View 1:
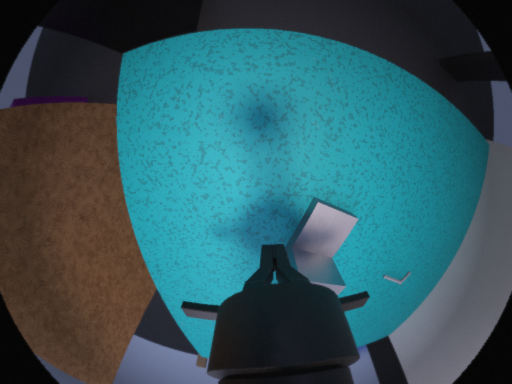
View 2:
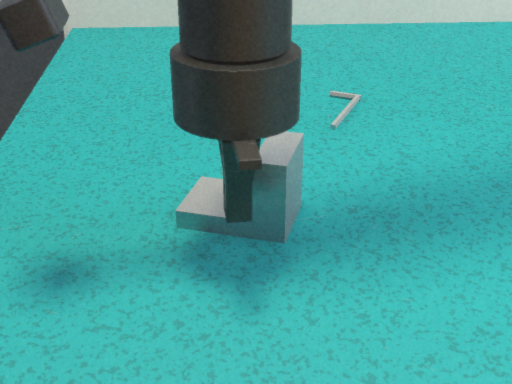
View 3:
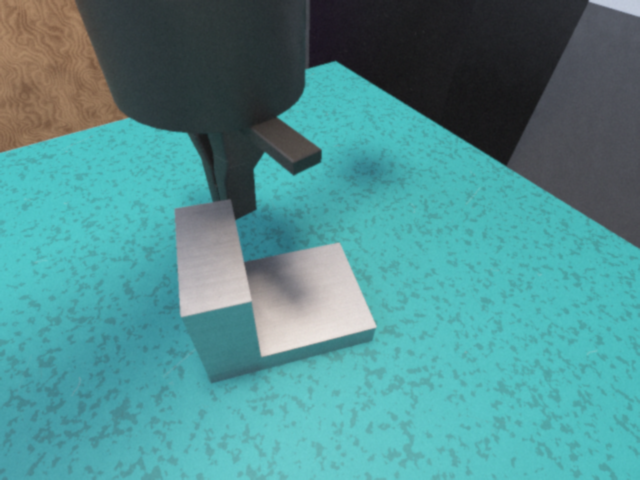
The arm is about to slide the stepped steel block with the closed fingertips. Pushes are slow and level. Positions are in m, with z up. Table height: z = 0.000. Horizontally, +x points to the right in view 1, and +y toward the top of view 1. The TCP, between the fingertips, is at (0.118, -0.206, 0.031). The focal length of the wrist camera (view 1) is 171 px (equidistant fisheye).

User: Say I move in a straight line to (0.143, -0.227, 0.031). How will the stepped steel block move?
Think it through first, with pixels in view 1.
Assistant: The push goes from (272, 251) to (297, 266).
In view 1, it goes mostly right.
The center of mass is at (316, 256). Projected to the push's height, it's at (319, 263).
The push's line passes below the center of mass.
Pushing right, below the center of mass, turns it counterclockwise.
Answer: It slides, and turns counterclockwise by about 20° (seen from above).

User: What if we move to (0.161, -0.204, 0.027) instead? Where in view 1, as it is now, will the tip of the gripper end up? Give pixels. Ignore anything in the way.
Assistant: (319, 244)

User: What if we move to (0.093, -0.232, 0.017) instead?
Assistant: (245, 261)

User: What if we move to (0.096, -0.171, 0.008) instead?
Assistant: (247, 203)

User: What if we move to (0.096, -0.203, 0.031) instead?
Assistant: (246, 248)
